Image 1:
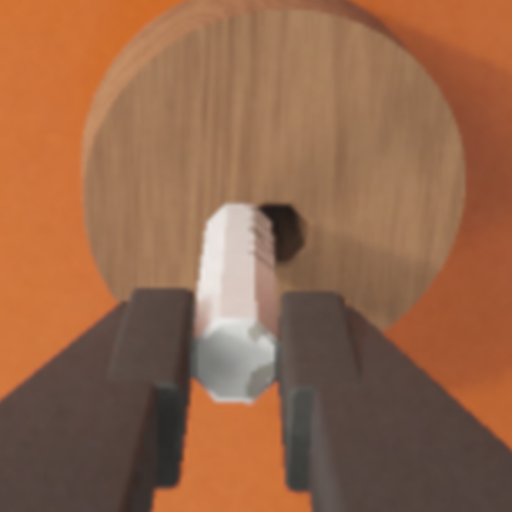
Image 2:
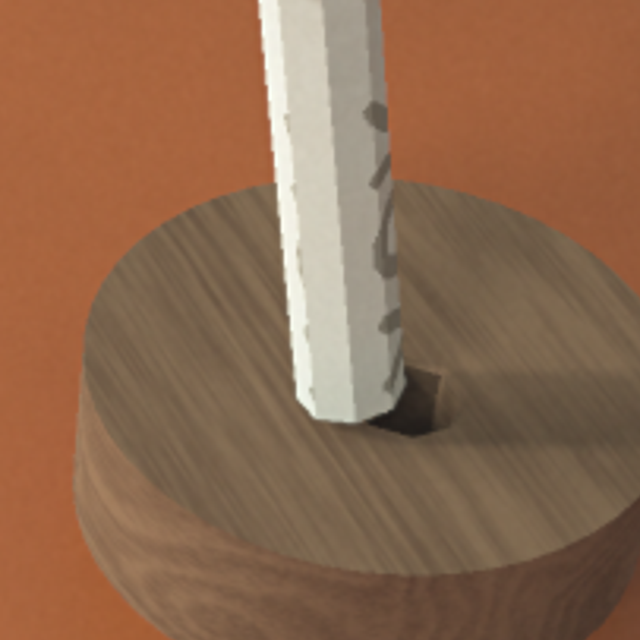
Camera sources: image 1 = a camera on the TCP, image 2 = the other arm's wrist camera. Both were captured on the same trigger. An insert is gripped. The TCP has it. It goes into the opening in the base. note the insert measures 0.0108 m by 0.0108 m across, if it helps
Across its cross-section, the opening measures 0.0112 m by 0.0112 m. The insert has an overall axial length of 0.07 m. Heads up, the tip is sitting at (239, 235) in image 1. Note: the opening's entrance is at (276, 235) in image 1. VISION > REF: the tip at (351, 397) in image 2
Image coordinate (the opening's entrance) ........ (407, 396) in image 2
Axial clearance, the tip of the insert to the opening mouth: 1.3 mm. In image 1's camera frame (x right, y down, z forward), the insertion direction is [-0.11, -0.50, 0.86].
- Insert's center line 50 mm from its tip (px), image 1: (237, 315)
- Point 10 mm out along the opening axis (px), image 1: (284, 259)
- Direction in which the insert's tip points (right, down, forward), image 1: [0.01, -0.33, 0.95]
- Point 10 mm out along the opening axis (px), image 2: (421, 324)
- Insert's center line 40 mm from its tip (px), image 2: (324, 60)
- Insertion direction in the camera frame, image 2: [-0.03, 0.61, 0.79]
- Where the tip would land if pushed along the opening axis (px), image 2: (349, 406)
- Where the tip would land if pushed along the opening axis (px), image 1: (238, 232)
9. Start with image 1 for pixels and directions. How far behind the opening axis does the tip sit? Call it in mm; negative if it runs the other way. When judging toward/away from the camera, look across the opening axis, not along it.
-2.8
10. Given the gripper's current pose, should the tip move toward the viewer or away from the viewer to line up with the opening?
Away
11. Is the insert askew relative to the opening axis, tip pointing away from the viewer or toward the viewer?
Away
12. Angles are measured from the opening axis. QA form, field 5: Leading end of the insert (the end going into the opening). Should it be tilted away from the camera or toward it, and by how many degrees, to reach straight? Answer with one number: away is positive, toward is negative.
-13°
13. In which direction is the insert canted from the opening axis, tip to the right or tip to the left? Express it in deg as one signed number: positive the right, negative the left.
3
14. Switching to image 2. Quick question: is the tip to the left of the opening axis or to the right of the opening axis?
Left
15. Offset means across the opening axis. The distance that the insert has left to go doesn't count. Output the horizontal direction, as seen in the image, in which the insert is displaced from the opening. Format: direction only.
left
